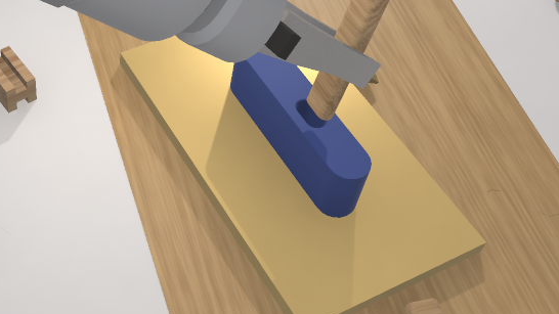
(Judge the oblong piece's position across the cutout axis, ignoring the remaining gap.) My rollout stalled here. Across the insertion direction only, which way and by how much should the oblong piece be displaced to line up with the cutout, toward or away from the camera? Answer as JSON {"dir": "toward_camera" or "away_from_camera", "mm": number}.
{"dir": "away_from_camera", "mm": 2.8}
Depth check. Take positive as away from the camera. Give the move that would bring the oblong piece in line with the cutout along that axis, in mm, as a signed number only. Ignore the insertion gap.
+2.8
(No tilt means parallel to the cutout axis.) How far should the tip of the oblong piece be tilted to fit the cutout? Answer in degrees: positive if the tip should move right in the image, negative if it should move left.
+6°
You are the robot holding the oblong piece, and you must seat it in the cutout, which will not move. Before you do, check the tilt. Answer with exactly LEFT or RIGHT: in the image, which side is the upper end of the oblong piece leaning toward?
RIGHT
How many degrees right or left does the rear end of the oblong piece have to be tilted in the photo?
6° left.
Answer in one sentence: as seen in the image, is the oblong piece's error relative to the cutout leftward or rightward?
Its error is rightward.
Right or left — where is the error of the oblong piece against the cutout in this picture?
Right
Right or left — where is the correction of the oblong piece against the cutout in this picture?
Left
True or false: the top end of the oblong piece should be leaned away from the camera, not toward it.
False
